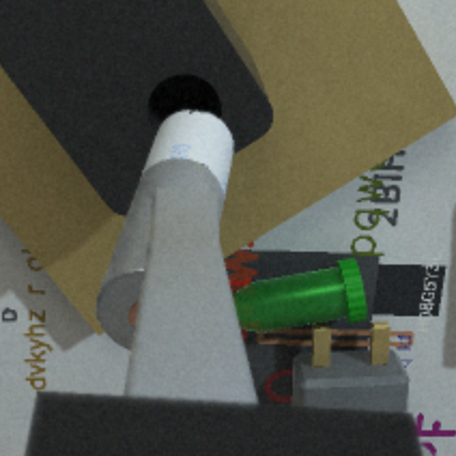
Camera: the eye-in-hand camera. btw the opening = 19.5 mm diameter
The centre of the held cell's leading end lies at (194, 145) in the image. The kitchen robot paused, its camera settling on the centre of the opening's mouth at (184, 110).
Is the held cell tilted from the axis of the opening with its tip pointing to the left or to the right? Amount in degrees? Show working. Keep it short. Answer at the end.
Tip at (194, 145)
10 mm back along its center line: (189, 165)
If it were straight, that would be at (195, 158)
The difference has a component of 6.9 px to the left
At about 4.49 px/mm, that's 6.9 / 4.49 = 1.5 mm
Its rear end leans asin(1.5 / 10) = 9° that way, so its tip points to the right
So: 9 deg right
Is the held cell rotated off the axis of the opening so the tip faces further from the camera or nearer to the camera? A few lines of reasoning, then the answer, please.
Tip at (194, 145)
10 mm back along its center line: (189, 165)
If it were straight, that would be at (195, 158)
The difference has a component of 6.4 px further from the camera
At about 4.25 px/mm, that's 6.4 / 4.25 = 1.5 mm
Its rear end leans asin(1.5 / 10) = 9° that way, so its tip points nearer to the camera
So: nearer
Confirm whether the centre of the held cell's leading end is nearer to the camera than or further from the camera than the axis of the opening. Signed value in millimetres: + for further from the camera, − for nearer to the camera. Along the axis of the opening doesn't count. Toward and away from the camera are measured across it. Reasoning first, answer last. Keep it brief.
Tip at (194, 145), opening at (184, 110)
Gap along the axis ≈ 29.7 mm
Pushed straight in, it lands at (192, 110)
Its miss has a component of 1.0 px further from the camera
Scale that way ≈ 3.68 px/mm
Offset = 1.0 / 3.68 = 0.3 mm
So: 0.3
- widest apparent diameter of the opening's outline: 74 px
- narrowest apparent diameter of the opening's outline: 71 px
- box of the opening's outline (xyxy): [147, 74, 221, 145]
